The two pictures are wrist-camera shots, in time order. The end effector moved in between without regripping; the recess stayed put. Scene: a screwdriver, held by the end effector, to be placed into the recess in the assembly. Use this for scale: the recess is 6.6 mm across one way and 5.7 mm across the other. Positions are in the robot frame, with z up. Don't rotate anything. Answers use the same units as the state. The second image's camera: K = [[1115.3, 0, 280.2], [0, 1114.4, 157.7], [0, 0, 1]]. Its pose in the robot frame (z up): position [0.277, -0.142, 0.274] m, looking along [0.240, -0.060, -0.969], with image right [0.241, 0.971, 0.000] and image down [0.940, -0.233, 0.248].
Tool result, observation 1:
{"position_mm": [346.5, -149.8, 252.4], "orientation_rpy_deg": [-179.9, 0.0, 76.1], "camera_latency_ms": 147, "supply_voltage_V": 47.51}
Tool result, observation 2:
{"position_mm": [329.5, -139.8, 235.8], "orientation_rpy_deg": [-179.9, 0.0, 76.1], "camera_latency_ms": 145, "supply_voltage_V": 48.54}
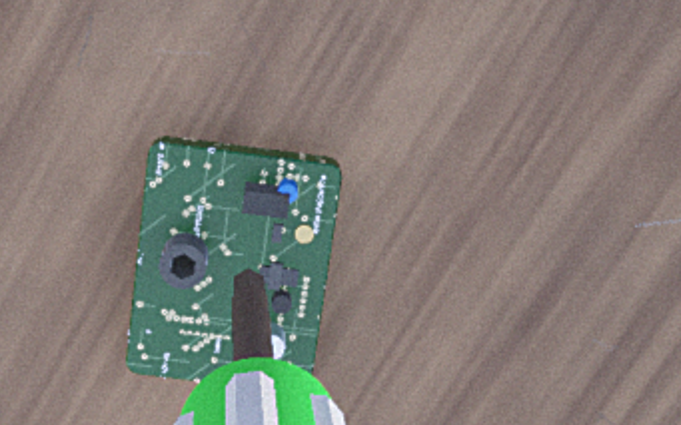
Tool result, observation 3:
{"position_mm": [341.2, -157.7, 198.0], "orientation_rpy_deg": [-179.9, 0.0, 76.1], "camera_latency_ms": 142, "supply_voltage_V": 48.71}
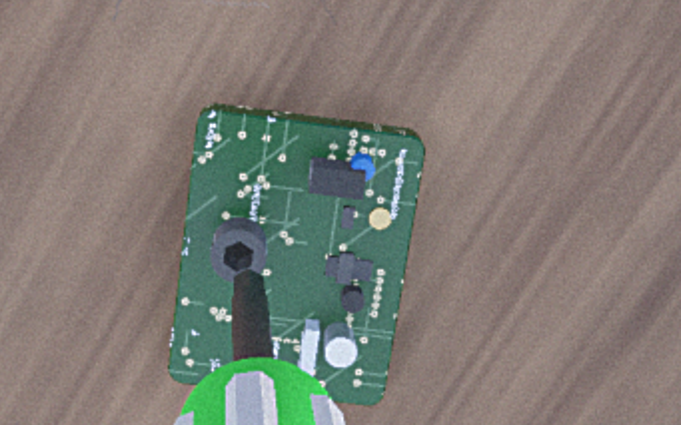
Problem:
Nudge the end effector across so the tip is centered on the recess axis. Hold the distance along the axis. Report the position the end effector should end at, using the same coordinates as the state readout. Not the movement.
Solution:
[342.5, -160.7, 198.0]
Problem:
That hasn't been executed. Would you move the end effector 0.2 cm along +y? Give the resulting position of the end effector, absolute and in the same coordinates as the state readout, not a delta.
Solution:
[341.2, -155.7, 198.0]
